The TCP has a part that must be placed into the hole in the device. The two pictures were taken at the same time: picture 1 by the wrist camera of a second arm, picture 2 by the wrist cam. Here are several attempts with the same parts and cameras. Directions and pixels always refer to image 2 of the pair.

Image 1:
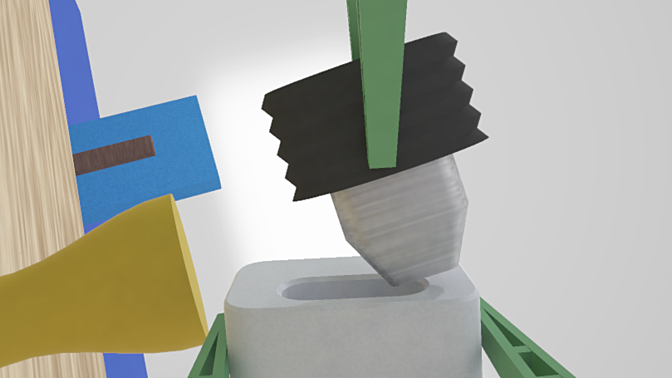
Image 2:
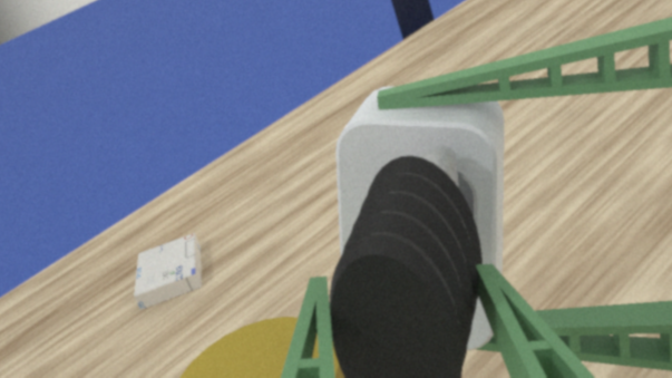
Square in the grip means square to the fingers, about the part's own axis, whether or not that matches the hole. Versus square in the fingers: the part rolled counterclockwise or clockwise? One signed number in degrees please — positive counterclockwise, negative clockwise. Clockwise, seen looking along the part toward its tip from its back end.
5

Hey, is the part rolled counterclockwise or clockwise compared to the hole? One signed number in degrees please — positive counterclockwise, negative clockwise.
1

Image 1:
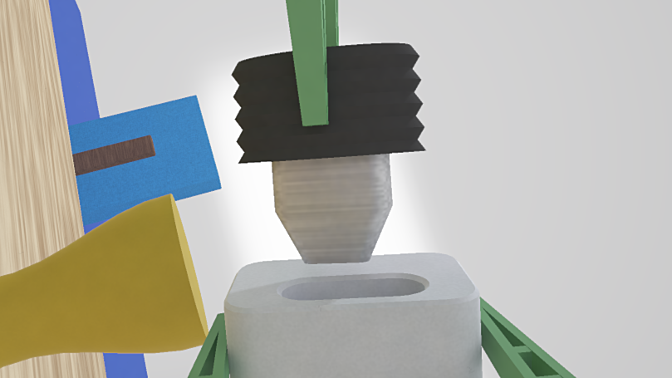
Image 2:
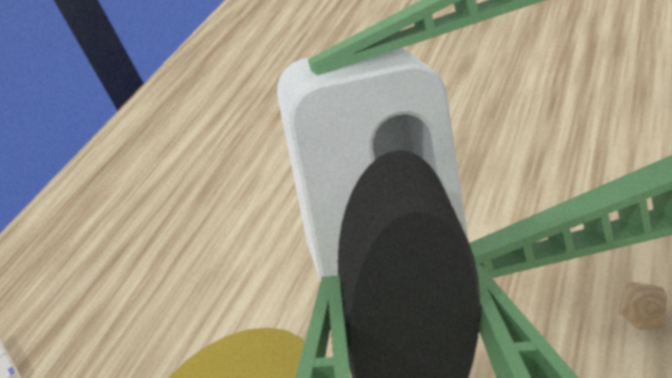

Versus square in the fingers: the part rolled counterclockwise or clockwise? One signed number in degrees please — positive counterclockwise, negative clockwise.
-4

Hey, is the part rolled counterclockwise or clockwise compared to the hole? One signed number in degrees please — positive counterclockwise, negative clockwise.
-10

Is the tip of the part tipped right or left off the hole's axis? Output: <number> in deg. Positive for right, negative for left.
7

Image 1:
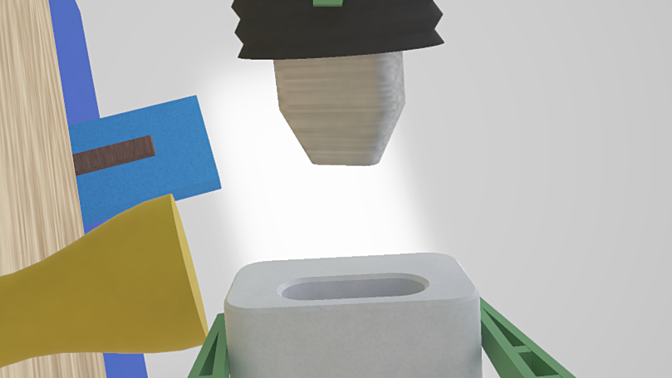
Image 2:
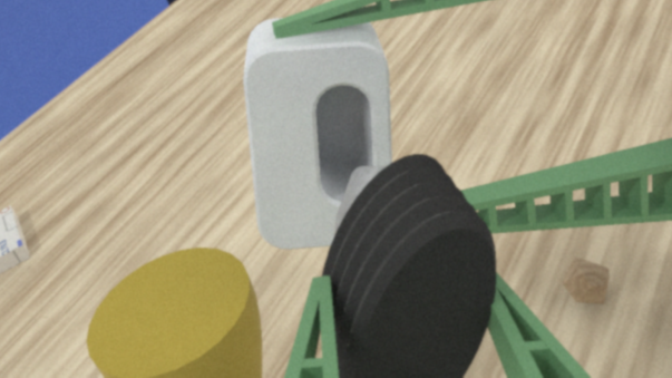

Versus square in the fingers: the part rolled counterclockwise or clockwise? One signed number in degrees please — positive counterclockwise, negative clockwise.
-22

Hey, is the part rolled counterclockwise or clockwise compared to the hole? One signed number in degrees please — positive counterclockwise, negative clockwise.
-22

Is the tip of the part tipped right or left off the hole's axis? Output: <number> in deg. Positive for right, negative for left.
-9

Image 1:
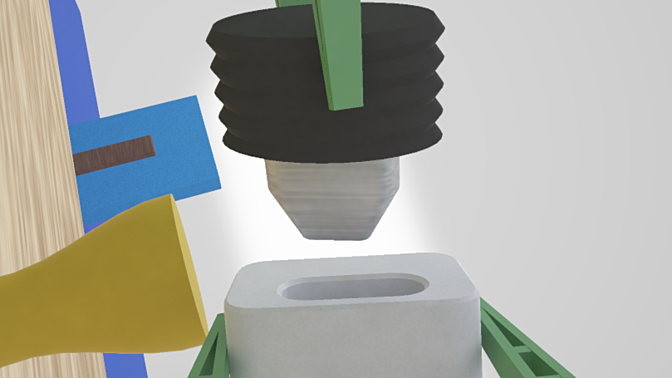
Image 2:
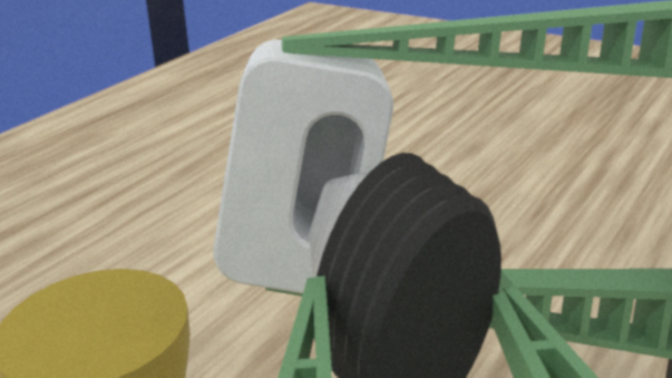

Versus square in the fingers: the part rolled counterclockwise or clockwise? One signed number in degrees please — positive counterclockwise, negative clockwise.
-22

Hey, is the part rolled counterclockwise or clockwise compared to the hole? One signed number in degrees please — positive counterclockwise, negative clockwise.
-8

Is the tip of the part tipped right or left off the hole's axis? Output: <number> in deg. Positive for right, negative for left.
-21

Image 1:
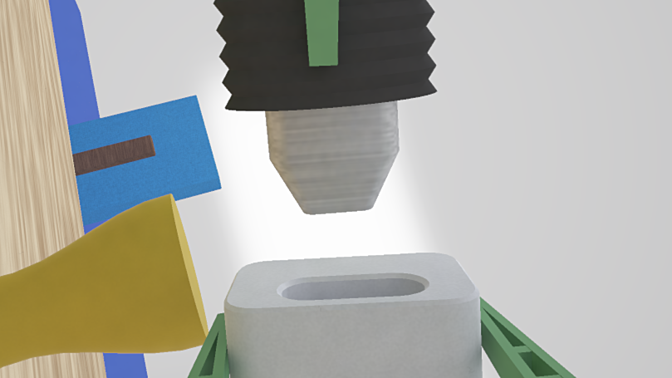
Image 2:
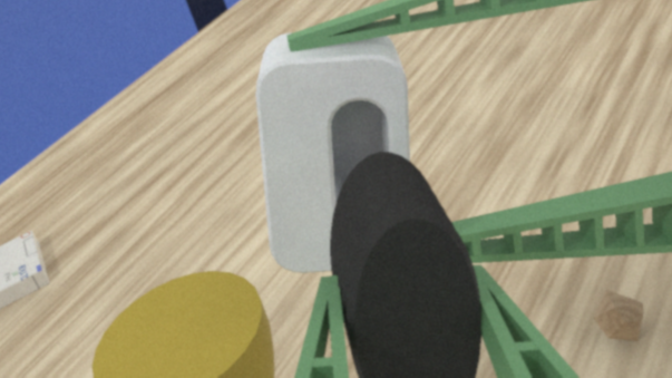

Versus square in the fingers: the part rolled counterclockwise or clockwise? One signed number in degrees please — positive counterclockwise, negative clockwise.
3

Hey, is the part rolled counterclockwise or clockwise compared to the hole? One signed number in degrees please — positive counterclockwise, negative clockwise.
3

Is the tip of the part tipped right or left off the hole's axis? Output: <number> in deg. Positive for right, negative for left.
-6
